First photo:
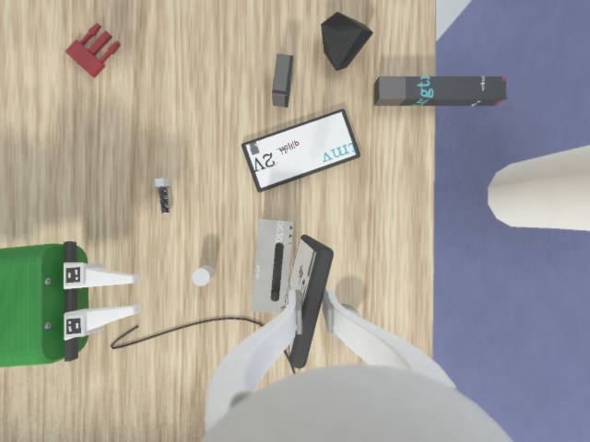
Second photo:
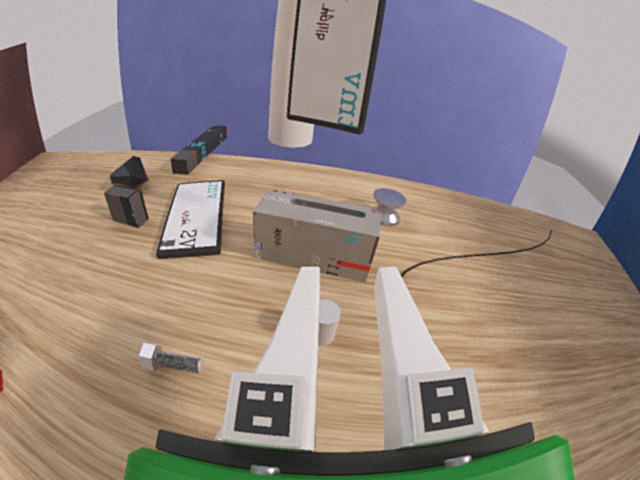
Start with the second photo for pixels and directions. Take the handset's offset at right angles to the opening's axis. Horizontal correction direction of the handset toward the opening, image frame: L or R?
R
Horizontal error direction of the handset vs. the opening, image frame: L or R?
L
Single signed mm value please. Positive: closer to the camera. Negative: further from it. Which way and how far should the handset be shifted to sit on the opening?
18
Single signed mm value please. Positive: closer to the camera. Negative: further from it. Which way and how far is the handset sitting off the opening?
-18
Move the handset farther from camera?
No
